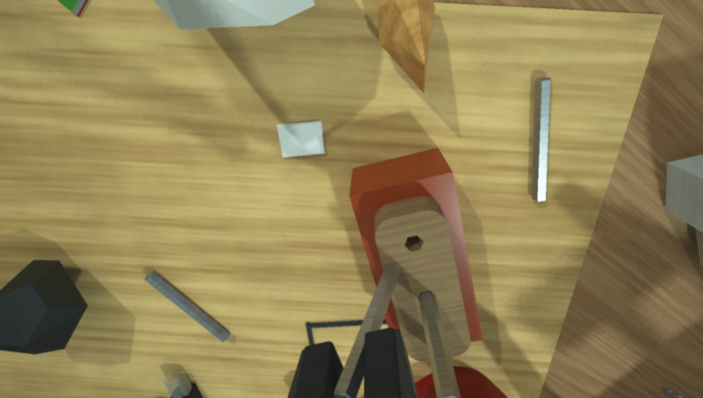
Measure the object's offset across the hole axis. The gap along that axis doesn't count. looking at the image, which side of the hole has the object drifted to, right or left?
left

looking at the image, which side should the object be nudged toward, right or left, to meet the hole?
right

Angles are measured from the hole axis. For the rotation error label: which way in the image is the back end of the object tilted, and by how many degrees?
Left, 17°

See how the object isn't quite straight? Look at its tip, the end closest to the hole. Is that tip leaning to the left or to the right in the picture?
Right

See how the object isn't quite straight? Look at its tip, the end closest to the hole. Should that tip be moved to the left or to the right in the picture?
Left

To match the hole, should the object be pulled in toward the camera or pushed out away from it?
Pulled in

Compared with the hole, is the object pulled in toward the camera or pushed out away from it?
Pushed out

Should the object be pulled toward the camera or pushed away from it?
pulled
